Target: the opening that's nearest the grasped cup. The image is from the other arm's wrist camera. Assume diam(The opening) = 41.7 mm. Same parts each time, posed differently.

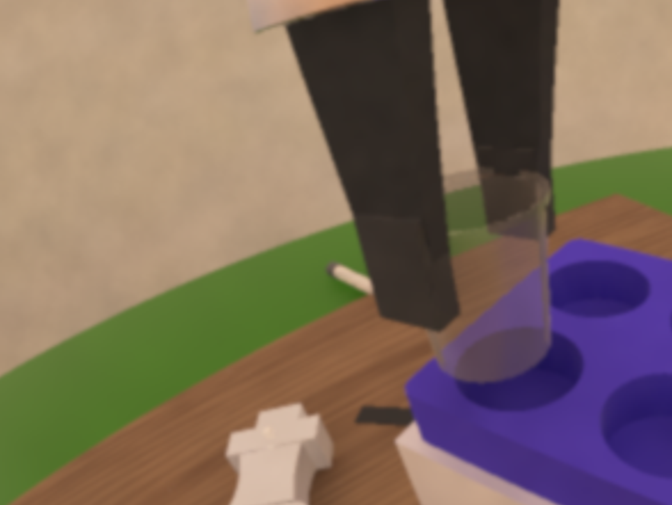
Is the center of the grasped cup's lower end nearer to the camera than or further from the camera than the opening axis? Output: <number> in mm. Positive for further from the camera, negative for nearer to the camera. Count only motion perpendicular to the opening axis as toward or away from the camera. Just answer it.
-1.5
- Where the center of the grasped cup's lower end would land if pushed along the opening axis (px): (497,371)

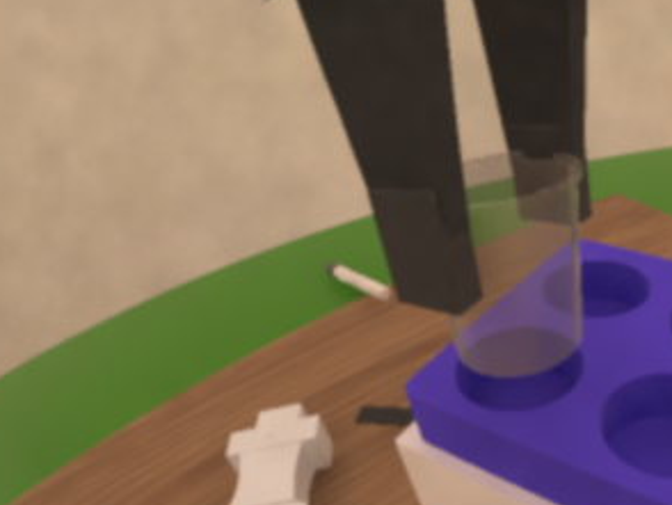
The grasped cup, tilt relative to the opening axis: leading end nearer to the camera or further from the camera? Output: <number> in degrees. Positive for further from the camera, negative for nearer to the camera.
-4
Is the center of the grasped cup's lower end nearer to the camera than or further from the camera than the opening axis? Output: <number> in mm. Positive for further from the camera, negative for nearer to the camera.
-10.7
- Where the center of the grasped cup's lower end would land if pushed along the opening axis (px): (525,387)

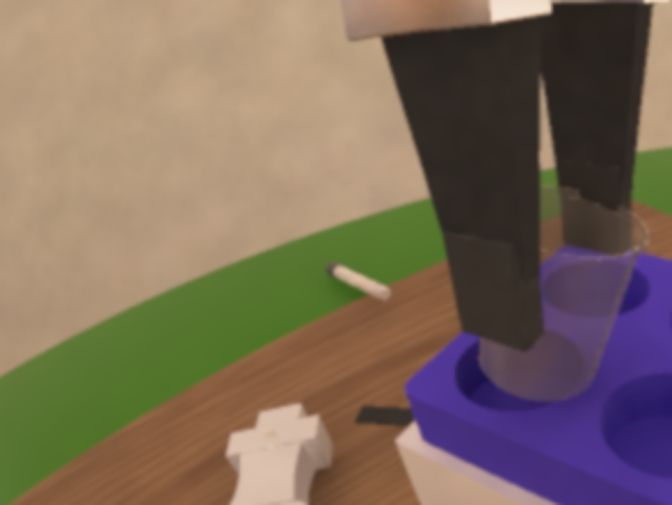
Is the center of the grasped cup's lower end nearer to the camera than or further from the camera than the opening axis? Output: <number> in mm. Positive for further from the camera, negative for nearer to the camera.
-6.3
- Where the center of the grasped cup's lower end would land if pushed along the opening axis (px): (539,376)
